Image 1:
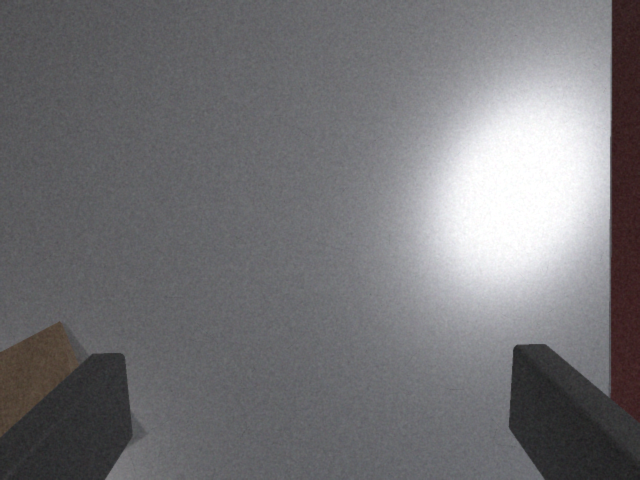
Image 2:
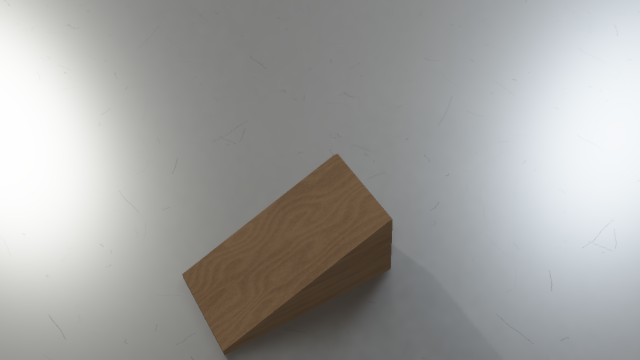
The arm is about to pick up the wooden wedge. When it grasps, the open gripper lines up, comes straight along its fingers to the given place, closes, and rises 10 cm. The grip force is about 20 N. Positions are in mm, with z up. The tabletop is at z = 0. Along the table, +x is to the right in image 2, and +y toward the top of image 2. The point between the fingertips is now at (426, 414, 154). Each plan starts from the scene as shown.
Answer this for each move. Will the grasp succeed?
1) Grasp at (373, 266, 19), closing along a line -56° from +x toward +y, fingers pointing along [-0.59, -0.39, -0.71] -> Yes.
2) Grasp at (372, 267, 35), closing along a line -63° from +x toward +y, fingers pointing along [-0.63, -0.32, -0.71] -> No.
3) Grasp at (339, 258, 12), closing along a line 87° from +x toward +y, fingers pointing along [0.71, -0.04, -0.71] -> No.
